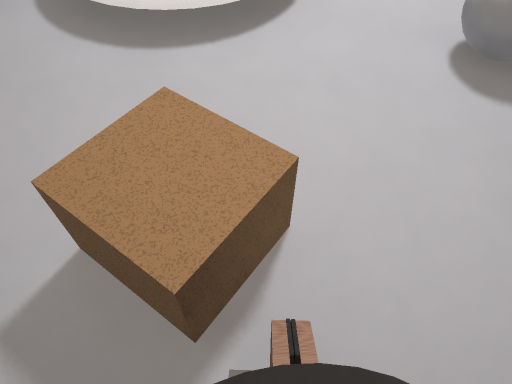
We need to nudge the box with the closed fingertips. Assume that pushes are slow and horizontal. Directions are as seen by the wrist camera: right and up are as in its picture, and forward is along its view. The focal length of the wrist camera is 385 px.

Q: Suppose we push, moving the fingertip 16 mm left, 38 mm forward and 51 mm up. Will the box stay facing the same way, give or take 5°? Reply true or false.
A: false

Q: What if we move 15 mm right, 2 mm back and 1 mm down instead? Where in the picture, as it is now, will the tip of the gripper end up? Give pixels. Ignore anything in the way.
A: (336, 347)
